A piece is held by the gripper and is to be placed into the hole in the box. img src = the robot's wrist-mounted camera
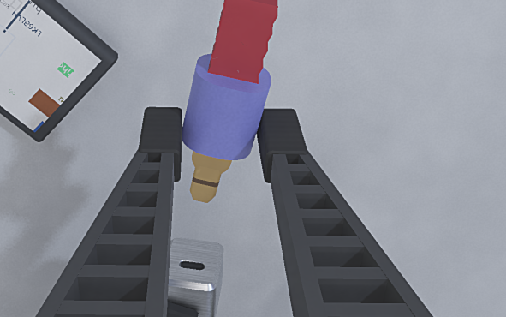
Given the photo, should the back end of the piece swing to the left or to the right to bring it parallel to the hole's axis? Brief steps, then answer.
Tip at [200, 199]
50 mm back along its center line: [241, 43]
If it were straight, that would be at [205, 36]
The difference has a component of 36.0 px to the right
At about 4.04 px/mm, that's 36.0 / 4.04 = 8.9 mm
Its back end leans asin(8.9 / 50) = 10° that way, so its tip points to the left
Answer: left

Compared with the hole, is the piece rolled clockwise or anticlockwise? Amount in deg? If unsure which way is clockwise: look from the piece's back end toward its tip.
anticlockwise, 4°

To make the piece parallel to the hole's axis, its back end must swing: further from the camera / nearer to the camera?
further

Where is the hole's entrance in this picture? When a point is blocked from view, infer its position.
[192, 265]

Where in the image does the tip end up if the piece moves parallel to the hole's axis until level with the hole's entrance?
[198, 267]
